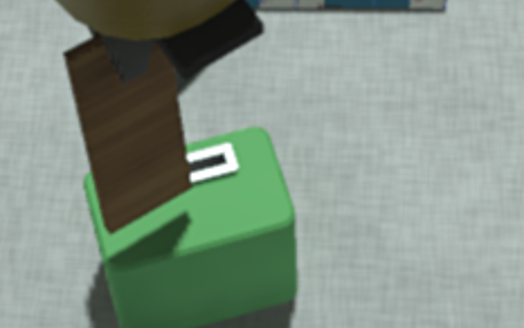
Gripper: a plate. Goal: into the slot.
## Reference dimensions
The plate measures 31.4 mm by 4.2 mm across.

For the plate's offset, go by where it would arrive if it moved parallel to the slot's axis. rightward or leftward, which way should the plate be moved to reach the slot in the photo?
rightward
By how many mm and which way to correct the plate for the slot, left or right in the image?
12.3 mm right
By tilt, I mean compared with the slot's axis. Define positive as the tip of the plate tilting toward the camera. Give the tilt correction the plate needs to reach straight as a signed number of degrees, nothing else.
-6
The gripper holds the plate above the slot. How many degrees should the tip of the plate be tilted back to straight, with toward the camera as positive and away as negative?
-6°
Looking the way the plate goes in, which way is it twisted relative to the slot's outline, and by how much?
Counterclockwise, 17°
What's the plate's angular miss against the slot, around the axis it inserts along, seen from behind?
17 degrees counterclockwise
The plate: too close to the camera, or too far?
Too close
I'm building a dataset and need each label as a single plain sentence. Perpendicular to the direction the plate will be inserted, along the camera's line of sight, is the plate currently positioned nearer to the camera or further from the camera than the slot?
It is positioned nearer to the camera.
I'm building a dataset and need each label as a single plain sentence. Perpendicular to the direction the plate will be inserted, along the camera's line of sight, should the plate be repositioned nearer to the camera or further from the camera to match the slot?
It should be repositioned further from the camera.
